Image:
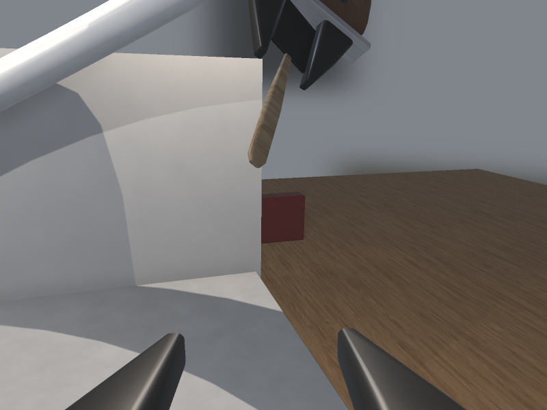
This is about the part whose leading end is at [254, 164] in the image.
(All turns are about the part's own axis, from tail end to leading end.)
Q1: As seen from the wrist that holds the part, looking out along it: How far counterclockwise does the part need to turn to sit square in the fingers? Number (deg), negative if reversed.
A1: -13
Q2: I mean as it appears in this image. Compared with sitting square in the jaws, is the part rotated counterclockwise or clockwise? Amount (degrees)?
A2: Clockwise, 13 deg
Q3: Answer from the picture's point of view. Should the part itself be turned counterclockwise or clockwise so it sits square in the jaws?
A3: Counterclockwise
